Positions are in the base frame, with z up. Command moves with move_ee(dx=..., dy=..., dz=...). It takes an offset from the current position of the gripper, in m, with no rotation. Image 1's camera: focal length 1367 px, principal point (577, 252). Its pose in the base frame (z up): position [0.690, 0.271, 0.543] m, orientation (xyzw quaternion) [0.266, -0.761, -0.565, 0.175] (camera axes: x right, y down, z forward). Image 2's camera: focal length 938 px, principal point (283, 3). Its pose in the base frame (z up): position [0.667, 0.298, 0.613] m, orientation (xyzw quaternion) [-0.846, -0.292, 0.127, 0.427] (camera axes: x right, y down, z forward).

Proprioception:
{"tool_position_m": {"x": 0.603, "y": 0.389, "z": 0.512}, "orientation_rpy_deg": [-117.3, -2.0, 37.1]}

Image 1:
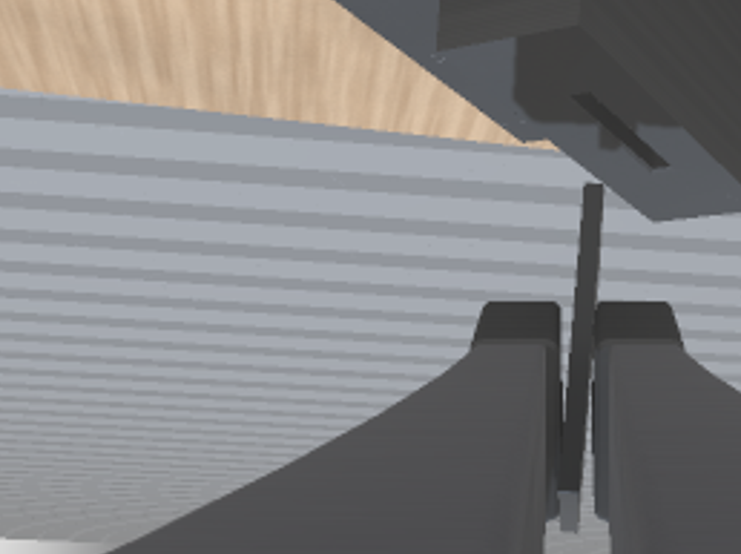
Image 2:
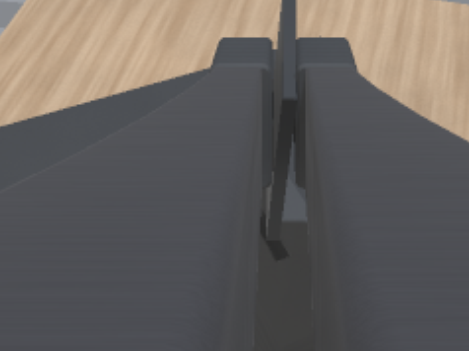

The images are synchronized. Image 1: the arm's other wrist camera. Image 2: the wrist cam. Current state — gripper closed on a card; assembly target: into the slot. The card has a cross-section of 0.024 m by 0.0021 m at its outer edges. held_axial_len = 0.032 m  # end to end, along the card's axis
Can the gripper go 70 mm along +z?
move_ee(dx=0.000, dy=0.000, dz=0.070)
